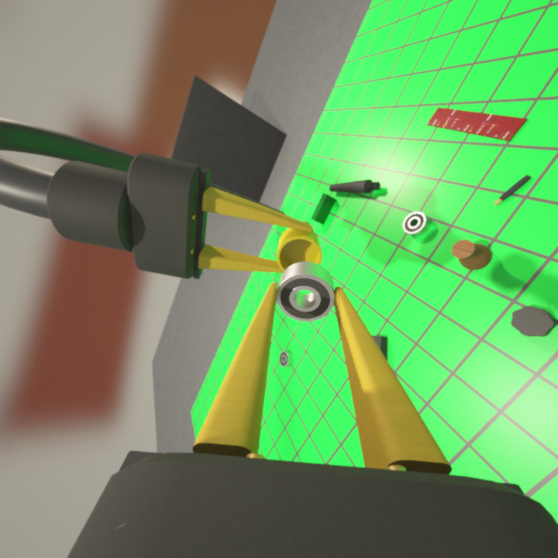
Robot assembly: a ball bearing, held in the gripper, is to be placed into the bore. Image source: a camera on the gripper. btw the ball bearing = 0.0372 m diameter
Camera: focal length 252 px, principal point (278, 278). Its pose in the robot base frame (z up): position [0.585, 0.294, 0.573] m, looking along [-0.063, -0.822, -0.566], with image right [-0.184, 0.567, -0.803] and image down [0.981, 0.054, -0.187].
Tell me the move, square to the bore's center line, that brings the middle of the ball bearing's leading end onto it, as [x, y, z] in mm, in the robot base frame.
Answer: [10.0, -6.5, -2.1]
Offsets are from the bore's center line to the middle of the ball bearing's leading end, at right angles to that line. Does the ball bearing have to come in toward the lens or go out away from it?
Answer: out
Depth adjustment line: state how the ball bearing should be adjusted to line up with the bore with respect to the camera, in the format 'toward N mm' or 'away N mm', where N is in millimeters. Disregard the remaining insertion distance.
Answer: away 11 mm
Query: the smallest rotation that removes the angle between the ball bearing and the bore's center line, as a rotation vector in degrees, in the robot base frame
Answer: [-4, 1, 4]
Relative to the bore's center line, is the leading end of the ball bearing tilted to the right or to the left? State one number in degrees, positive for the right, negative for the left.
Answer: +5.5
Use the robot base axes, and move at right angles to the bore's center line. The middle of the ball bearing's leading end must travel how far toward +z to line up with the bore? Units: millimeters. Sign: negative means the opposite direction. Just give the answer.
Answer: -2
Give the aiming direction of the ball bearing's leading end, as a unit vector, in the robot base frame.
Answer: [-0.59, -0.63, -0.51]
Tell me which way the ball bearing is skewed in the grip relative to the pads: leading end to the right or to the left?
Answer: right
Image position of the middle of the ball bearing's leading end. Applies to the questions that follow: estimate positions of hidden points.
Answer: (306, 285)
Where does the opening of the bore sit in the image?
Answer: (299, 257)
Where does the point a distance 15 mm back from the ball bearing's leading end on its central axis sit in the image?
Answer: (304, 298)
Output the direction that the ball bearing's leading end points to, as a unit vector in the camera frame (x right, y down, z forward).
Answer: [0.15, -0.51, 0.84]
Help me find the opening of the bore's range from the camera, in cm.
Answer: 24.1 cm
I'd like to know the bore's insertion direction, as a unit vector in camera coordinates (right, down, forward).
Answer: [0.06, -0.50, 0.87]
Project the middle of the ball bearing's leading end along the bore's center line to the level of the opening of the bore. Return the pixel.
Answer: (304, 246)
